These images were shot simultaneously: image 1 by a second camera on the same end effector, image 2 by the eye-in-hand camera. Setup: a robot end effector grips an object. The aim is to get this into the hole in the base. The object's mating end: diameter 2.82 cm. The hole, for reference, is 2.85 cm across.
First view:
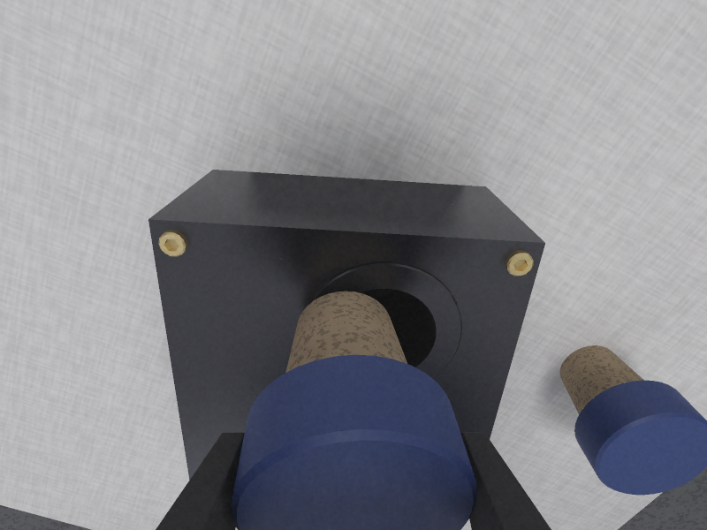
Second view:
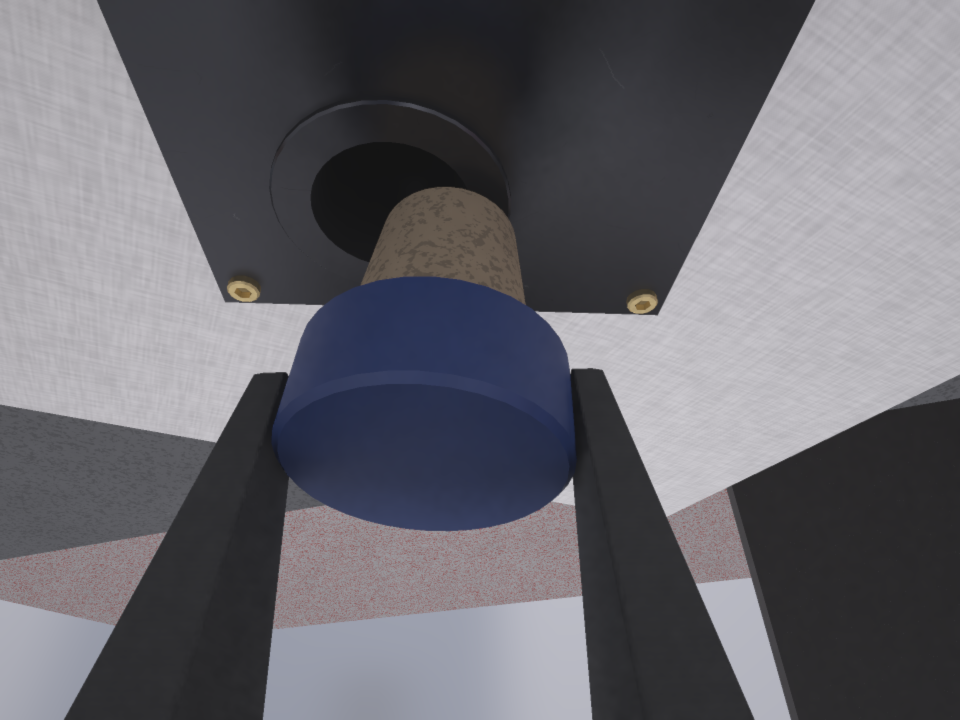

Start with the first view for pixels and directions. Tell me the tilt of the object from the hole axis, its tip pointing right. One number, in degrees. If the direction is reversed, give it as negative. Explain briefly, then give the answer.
Tip at [344, 330]
30 mm back along its center line: [350, 430]
If it were straight, that would be at [341, 421]
The difference has a component of 8.9 px right
At about 5.23 px/mm, that's 8.9 / 5.23 = 1.7 mm
Its tail end leans asin(1.7 / 30) = 3° that way, so its tip points left
Answer: -3
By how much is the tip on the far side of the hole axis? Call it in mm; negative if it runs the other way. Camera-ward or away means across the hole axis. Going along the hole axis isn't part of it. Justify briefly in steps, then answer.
The first view: tip at [344, 330], hole at [382, 335]
The second view: tip at [449, 244], hole at [392, 211]
Let g be the gap along the axis, d the offset away from the first view's camera, and s the offset to the right in the first view
s ≈ -9.9 mm
In the first view it looks -2.2 mm out along the axis: 0.58 g + 0.81 d + 0.06 s = -2.2
In the second view it looks 4.4 mm out along the axis: 0.66 g - 0.73 d + 0.17 s = 4.4
Solving: g = 3.9 mm, d = -4.8 mm
Answer: -4.8
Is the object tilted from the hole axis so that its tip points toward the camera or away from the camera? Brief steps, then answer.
Tip at [344, 330]
30 mm back along its center line: [350, 430]
If it were straight, that would be at [341, 421]
The difference has a component of 10.0 px away from the camera
At about 3.84 px/mm, that's 10.0 / 3.84 = 2.6 mm
Its tail end leans asin(2.6 / 30) = 5° that way, so its tip points toward the camera
Answer: Toward
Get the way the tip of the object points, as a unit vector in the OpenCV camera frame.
[-0.06, -0.51, 0.86]
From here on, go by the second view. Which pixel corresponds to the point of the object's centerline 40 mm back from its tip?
[428, 430]
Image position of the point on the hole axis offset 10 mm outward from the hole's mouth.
[388, 251]
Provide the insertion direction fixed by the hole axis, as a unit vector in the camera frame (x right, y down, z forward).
[-0.02, -0.81, 0.58]
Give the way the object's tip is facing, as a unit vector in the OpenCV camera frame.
[0.04, -0.76, 0.65]
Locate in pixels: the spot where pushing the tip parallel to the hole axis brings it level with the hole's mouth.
[449, 229]
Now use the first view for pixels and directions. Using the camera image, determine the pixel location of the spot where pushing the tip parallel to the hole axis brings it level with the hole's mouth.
[344, 321]
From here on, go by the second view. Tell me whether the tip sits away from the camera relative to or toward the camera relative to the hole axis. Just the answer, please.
Away
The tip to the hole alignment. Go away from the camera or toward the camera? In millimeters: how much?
Toward, 3.2 mm
